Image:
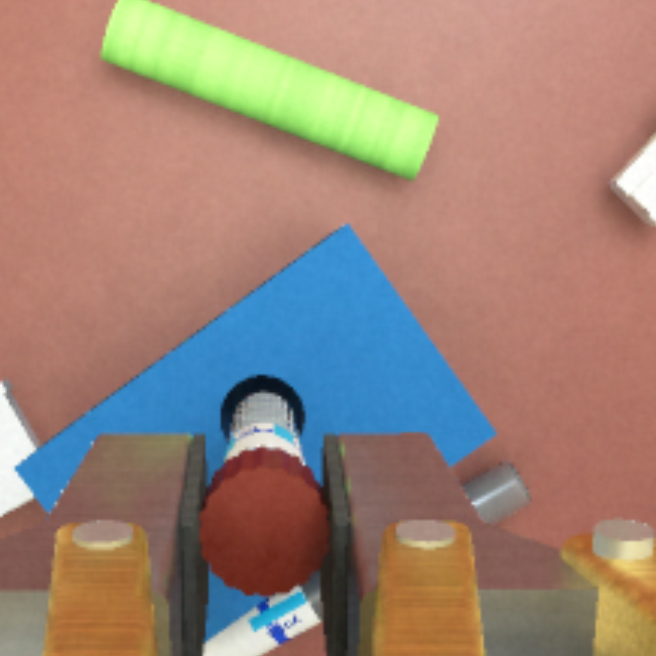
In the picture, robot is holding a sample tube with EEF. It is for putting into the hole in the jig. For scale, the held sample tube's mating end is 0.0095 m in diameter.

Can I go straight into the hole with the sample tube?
Yes. It's lined up and straight, so guide it straight in.

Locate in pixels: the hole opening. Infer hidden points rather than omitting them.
(262, 417)

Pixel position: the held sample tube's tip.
(263, 422)

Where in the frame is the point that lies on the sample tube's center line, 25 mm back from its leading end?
(264, 441)

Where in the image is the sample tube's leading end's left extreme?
(236, 422)

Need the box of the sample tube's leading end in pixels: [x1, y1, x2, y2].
[236, 394, 291, 449]

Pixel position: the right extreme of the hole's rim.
(305, 417)

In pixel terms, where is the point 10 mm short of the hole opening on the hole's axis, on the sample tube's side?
(262, 424)

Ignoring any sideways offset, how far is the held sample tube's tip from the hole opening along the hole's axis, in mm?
Unclear from nearly end-on: probably 0 to 10 mm. A look from the side would settle it.

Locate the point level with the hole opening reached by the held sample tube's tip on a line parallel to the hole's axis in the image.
(263, 418)

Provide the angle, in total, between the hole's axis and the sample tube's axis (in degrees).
0.0
